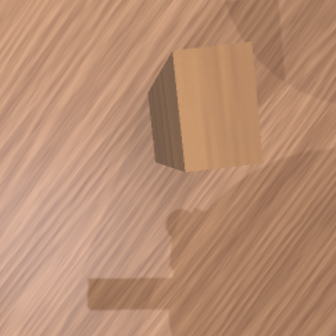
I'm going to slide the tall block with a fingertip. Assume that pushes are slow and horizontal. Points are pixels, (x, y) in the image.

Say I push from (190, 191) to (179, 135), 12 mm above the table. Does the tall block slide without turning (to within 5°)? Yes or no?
Yes
